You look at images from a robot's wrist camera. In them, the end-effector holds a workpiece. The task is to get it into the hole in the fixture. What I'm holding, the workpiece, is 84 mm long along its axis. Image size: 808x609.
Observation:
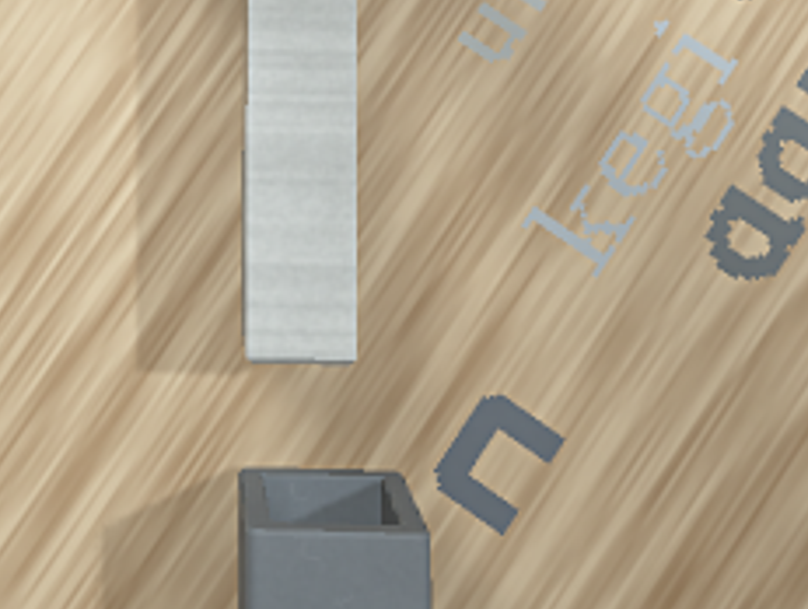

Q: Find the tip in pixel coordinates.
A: [296, 351]

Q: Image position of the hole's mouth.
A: [328, 498]

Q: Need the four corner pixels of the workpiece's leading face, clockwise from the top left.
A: [247, 338], [337, 340], [349, 365], [252, 363]

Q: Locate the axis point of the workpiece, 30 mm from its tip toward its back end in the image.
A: [297, 58]

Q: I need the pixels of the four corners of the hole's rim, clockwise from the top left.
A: [263, 474], [381, 477], [401, 524], [271, 520]

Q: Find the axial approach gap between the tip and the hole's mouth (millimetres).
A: 13.9 mm

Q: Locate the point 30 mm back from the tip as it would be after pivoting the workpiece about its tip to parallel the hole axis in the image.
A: [297, 57]

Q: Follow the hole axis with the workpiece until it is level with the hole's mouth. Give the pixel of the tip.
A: [296, 491]

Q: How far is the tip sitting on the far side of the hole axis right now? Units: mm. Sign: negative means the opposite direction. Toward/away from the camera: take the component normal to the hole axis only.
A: 1.1

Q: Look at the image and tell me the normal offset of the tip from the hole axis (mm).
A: 3.5 mm
